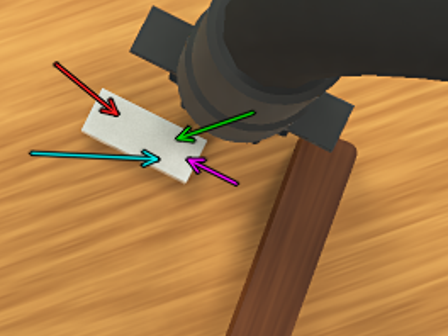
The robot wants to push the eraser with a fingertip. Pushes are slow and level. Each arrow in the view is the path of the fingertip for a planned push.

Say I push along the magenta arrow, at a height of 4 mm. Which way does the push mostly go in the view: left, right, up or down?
left

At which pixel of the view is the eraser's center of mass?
[143, 136]

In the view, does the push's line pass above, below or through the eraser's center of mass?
Through it

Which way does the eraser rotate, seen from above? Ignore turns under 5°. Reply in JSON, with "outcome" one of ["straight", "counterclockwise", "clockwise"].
{"outcome": "straight"}
